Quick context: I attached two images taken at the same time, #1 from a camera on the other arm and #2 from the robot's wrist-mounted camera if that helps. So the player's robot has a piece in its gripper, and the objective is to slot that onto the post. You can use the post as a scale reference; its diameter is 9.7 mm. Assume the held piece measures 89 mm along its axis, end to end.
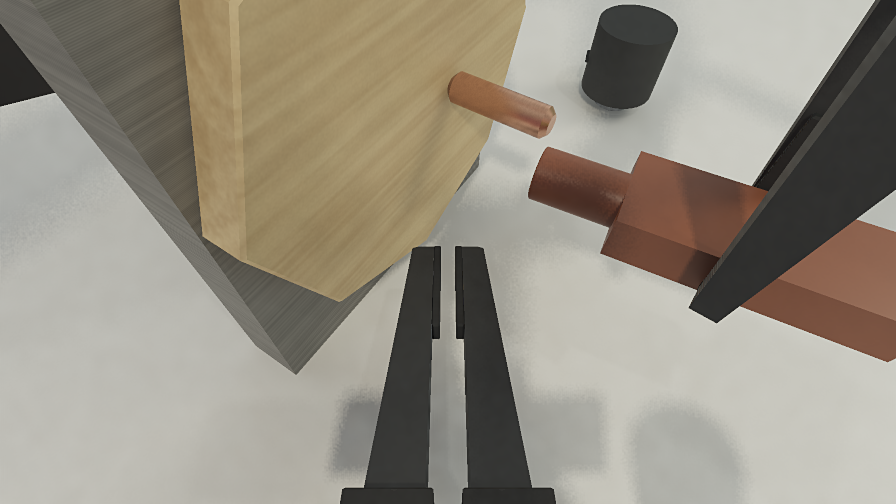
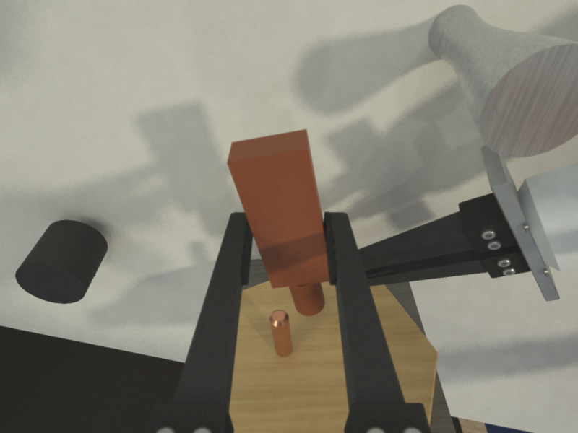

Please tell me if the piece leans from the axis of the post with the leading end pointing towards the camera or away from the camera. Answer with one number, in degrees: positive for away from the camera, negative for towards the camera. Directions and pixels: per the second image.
-1
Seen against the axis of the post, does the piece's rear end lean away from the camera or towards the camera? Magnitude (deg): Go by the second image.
away, 1°
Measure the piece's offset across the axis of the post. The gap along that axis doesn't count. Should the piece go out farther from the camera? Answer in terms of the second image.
No
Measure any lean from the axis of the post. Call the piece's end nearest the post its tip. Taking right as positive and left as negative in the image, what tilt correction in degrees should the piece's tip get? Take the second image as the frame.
-7°
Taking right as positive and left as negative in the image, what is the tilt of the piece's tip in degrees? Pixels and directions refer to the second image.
7°
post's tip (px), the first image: (551, 125)
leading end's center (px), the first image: (537, 172)
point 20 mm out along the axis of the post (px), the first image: (618, 151)
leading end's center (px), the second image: (309, 303)
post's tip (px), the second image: (278, 315)
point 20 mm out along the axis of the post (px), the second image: (274, 290)
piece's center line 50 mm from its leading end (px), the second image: (290, 229)
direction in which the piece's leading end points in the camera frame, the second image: [0.19, 0.74, 0.64]
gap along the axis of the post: 4.2 mm
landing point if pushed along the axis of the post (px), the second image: (310, 308)
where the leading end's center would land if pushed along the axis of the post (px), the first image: (524, 166)
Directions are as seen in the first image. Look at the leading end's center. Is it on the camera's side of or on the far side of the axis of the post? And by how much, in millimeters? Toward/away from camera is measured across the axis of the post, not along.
camera's side, 9.2 mm
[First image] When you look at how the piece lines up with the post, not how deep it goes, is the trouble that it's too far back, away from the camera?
No
